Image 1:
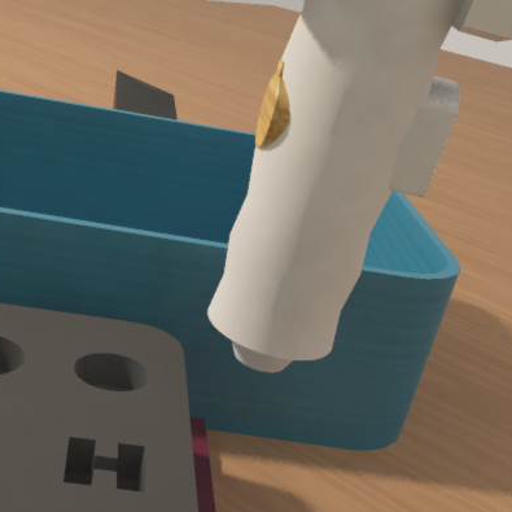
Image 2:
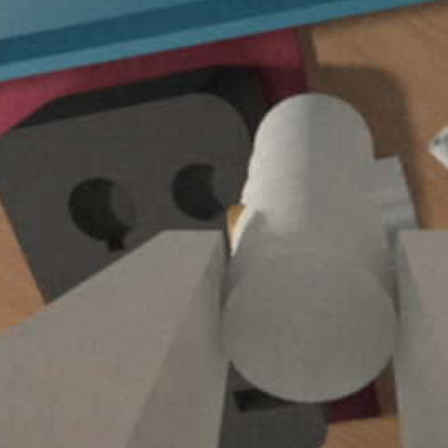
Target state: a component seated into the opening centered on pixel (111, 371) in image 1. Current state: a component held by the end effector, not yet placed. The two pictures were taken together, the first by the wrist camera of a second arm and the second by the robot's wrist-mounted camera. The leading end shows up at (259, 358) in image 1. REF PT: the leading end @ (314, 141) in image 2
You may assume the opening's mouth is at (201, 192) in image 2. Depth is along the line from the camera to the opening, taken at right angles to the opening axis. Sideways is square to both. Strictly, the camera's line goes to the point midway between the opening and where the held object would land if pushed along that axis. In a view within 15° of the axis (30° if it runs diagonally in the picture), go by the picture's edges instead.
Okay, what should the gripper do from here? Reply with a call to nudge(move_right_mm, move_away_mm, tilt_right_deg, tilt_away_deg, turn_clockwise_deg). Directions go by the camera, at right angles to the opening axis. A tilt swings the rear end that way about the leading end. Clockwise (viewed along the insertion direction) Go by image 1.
nudge(-24.6, -10.7, -4, 0, 0)
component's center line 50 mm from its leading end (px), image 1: (356, 71)
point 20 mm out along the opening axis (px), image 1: (129, 261)
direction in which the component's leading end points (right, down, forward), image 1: [-0.23, 0.84, 0.49]
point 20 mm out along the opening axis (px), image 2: (180, 232)
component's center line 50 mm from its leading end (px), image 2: (311, 253)
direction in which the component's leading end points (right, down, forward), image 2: [-0.01, -0.48, 0.88]
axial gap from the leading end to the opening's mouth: 0.27 cm
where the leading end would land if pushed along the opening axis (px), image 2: (315, 137)
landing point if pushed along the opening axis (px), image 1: (256, 371)
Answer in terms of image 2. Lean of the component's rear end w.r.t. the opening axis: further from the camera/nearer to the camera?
nearer
